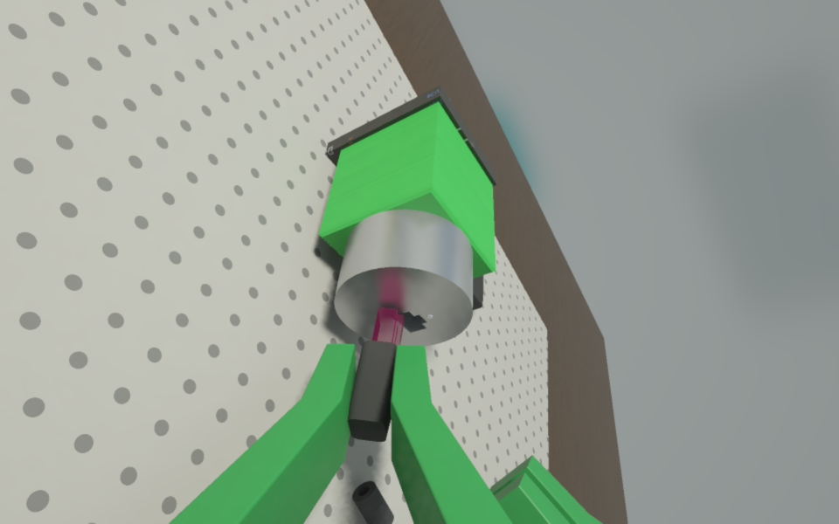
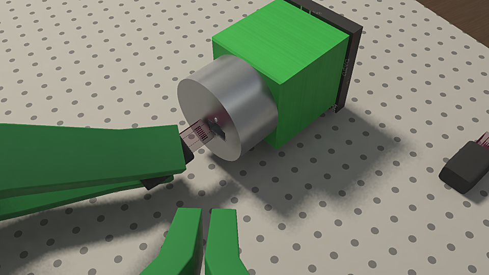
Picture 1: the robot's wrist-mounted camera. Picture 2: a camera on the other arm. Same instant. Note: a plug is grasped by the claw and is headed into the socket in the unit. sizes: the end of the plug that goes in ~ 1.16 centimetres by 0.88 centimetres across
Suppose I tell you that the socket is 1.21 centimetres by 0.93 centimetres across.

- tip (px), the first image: [388, 316]
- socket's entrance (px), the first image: [409, 322]
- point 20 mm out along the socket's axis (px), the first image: [405, 371]
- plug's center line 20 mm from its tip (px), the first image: [379, 367]
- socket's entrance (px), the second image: [217, 131]
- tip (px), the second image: [206, 129]
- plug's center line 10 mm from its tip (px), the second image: [191, 140]
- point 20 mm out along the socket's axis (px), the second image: [186, 153]
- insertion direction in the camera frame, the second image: [0.71, -0.54, 0.45]
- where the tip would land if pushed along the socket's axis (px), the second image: [207, 128]
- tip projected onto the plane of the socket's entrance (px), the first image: [389, 314]
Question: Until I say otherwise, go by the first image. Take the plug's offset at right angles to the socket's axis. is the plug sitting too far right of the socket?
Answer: no
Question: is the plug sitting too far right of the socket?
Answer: no
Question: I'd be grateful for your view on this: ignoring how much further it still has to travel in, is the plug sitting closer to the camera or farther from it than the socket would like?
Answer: closer
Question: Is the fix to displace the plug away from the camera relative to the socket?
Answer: Yes
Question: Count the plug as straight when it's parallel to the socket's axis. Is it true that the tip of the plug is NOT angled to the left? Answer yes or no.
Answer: yes
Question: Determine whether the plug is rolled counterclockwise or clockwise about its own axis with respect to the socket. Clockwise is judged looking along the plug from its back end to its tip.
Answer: clockwise
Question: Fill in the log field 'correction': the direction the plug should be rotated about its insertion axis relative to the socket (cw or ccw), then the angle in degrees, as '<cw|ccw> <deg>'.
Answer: ccw 32
